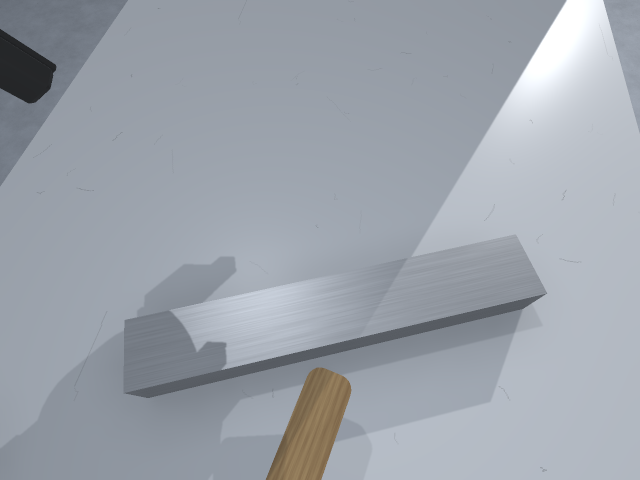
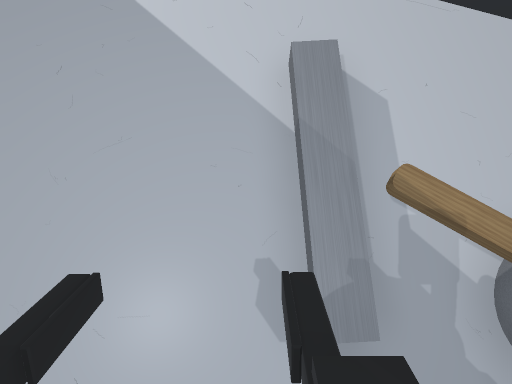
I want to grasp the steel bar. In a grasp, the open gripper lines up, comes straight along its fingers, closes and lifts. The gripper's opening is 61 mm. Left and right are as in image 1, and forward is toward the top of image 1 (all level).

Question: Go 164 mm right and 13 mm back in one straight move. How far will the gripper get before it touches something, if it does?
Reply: All the way
